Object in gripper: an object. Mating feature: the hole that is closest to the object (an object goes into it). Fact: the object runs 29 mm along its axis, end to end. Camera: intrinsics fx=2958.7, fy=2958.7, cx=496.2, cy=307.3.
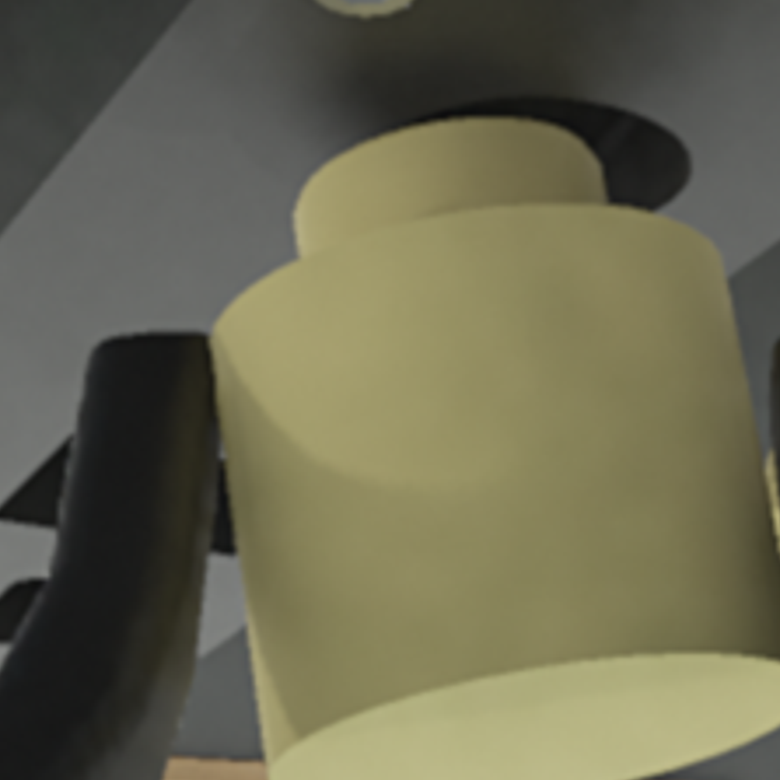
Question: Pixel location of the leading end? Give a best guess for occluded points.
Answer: (446, 185)
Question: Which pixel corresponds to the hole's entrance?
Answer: (533, 170)
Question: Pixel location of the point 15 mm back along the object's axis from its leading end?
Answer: (494, 465)
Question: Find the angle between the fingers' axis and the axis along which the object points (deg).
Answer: 33
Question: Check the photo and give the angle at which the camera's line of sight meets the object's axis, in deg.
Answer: 66
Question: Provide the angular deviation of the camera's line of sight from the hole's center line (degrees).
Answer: 64
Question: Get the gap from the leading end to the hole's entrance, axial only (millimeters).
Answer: 1.7
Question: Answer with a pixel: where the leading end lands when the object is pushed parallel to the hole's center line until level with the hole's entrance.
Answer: (446, 154)
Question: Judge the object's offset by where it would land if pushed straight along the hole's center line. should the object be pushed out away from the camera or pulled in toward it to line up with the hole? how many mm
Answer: pushed out away from the camera, 1.8 mm
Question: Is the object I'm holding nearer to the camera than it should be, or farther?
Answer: It's nearer than it should be.
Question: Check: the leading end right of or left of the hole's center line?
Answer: left
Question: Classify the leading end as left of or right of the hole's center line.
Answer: left
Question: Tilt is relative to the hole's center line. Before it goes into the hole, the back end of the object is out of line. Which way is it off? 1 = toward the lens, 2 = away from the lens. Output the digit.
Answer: 2
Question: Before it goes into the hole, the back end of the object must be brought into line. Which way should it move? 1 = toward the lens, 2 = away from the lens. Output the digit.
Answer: 1
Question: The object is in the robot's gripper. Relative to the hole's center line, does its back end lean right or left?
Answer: right
